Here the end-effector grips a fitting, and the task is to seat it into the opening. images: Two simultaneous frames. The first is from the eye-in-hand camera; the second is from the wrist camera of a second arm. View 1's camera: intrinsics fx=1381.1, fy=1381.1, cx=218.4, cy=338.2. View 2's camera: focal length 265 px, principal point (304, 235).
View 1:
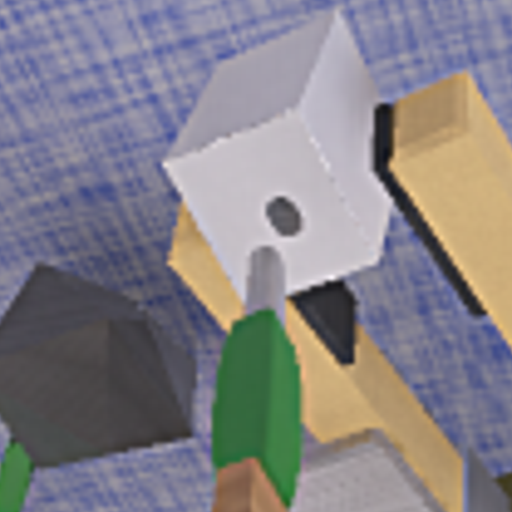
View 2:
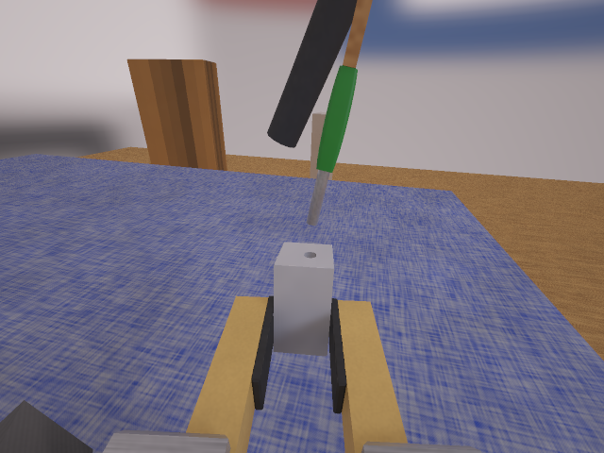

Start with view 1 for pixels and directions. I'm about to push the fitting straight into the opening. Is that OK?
No. Swing the fitting's tail end 7 degrees left and 7 degrees away from the camera, pivoting on its tip. Then slide it straight in.

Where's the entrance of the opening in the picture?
(284, 217)

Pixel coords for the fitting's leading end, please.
(267, 264)

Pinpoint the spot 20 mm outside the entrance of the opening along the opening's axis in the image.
(248, 313)

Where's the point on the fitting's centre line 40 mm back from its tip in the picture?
(253, 489)

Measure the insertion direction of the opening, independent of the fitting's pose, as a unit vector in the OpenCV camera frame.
[0.22, -0.54, 0.81]

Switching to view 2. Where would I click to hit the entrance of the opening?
(310, 254)

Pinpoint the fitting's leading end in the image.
(311, 223)

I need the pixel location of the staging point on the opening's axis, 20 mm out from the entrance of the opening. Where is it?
(313, 189)

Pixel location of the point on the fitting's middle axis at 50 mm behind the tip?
(358, 25)

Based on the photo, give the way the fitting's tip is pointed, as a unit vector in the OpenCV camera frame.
[-0.21, 0.93, 0.31]

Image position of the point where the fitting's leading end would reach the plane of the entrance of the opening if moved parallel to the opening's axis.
(310, 255)

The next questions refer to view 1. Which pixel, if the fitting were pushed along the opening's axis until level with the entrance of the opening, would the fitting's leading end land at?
(285, 218)

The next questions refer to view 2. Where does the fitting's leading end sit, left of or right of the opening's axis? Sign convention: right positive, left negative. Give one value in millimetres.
0.0
